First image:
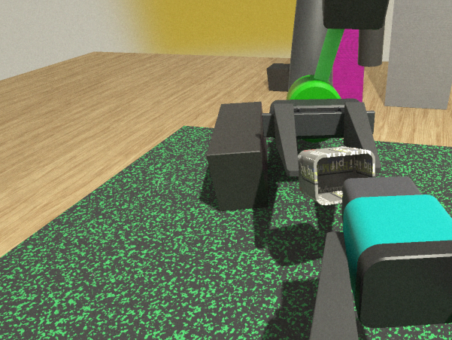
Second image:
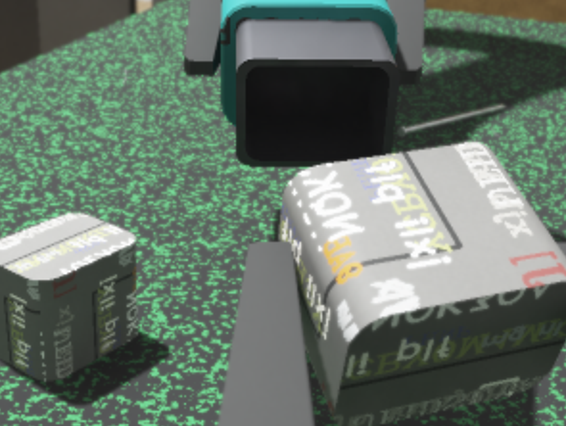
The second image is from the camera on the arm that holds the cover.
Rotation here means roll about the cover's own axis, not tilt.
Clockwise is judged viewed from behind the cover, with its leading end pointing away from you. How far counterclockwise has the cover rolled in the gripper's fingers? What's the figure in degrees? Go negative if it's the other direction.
-2
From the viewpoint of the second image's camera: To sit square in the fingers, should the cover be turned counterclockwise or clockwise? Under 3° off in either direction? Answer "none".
none
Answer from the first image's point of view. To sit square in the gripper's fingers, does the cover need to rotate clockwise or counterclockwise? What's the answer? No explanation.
clockwise
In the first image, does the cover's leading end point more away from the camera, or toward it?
toward
